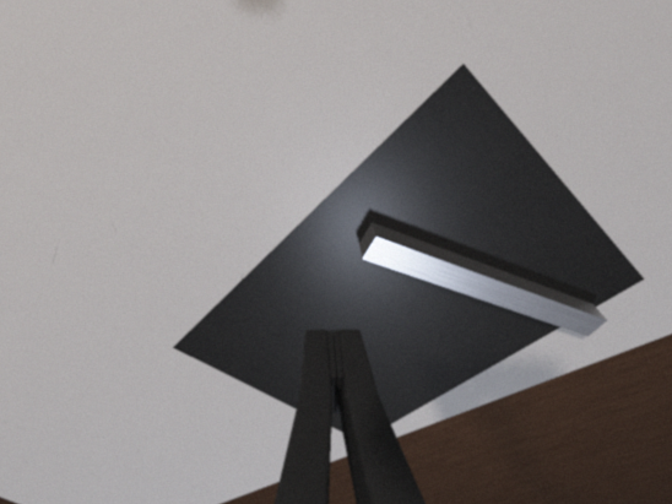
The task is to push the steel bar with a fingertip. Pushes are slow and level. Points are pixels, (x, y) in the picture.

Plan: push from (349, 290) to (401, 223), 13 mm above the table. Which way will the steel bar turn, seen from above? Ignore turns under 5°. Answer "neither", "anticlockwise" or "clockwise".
clockwise
